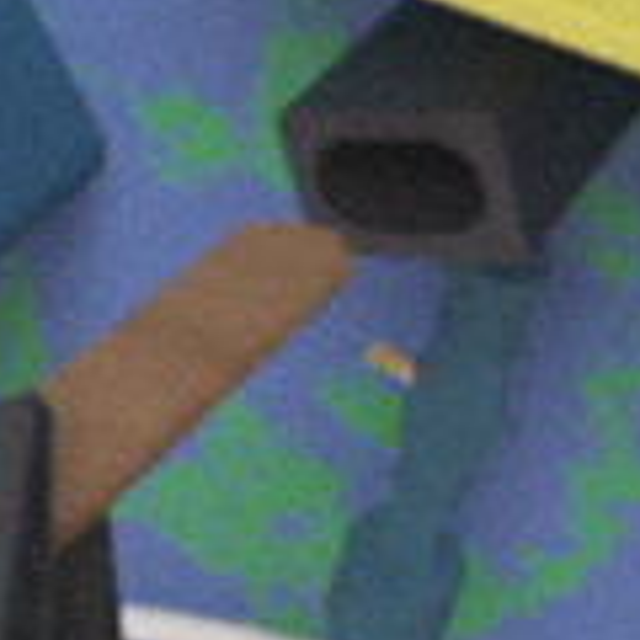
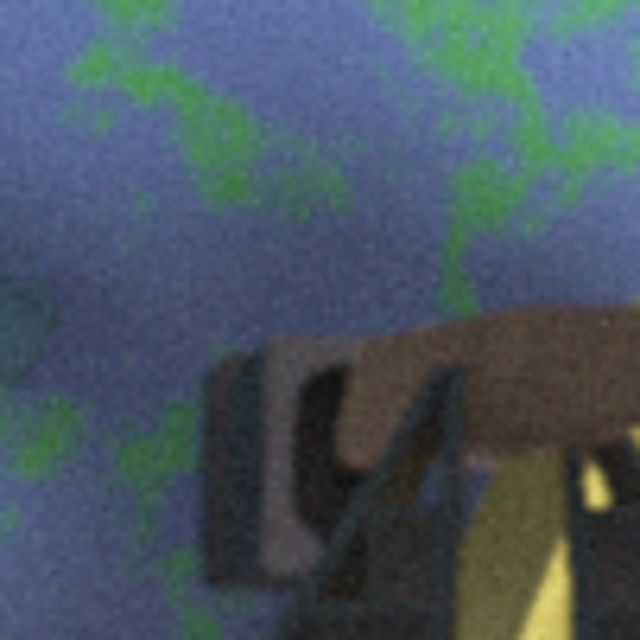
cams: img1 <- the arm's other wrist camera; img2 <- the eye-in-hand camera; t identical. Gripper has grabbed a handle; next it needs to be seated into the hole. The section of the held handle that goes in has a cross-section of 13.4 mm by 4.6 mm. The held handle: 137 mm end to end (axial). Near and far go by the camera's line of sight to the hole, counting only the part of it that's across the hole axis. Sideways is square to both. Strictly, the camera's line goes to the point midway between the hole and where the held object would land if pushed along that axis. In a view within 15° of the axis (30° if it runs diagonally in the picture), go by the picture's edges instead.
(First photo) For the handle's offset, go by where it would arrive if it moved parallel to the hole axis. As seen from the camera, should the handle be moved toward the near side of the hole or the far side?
near

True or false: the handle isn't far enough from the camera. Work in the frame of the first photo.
False

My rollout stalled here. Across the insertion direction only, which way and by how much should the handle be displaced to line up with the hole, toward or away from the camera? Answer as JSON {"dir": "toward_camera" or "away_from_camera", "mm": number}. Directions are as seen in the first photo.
{"dir": "toward_camera", "mm": 4}

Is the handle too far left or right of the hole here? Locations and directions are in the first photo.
left

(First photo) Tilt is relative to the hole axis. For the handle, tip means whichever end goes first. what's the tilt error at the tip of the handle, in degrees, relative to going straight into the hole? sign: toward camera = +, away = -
-6°

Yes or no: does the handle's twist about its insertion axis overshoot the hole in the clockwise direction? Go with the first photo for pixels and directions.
Yes

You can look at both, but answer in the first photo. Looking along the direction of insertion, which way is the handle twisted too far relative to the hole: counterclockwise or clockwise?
clockwise

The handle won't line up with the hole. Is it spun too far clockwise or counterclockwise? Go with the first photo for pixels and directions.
It's spun 13° too far clockwise.

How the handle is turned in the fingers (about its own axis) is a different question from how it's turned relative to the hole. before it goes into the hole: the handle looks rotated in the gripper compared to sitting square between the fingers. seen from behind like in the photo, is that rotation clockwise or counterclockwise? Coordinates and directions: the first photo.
clockwise
